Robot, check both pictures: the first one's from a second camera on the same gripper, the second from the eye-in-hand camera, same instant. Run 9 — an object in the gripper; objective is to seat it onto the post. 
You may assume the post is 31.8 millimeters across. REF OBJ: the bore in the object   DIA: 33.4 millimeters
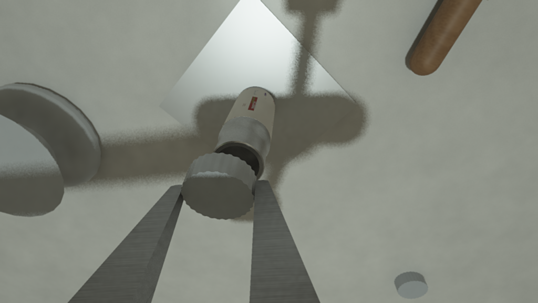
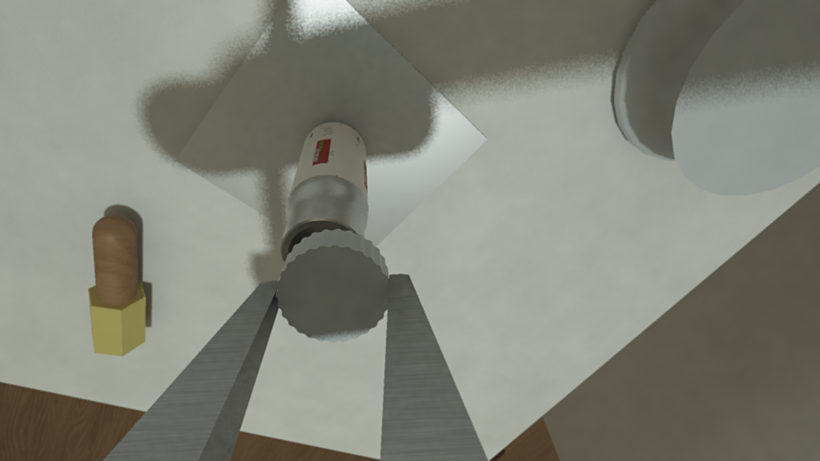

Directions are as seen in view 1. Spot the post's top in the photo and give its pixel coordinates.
[237, 165]
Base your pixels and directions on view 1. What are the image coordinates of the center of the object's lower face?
[222, 178]
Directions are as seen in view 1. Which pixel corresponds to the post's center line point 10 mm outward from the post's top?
[234, 175]
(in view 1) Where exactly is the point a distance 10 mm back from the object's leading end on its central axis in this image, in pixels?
[219, 192]
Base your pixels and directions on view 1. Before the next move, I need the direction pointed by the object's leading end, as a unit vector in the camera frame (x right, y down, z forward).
[0.06, -0.64, 0.76]
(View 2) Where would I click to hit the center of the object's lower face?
[336, 276]
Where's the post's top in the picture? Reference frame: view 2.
[323, 254]
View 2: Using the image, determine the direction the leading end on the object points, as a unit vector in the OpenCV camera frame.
[-0.10, -0.39, 0.92]
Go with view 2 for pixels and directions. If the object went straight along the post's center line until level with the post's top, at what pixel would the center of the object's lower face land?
[338, 253]
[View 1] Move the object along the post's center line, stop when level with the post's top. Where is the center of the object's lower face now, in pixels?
[227, 165]
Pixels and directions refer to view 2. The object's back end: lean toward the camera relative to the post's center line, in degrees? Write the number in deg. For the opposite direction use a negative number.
+11
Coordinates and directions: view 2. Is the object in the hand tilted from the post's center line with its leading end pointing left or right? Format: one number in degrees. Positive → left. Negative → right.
-2
